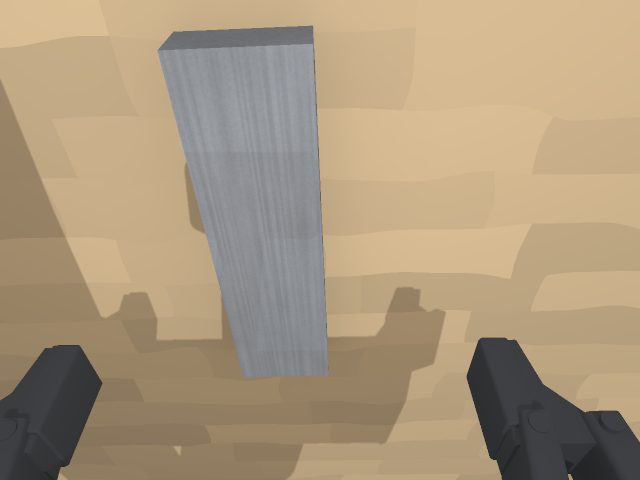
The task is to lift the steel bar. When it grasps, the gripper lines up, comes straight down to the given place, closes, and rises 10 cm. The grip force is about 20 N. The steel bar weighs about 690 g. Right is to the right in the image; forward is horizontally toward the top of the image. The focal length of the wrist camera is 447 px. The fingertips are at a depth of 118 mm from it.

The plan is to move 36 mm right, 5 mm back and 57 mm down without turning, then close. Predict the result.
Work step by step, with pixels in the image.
Open fingertips: (255, 240) and (526, 234)
Their height above the table: 4 mm
Way in: a finger hits the steel bar at (245, 243).
Answer: A finger hits the steel bar on the way in.
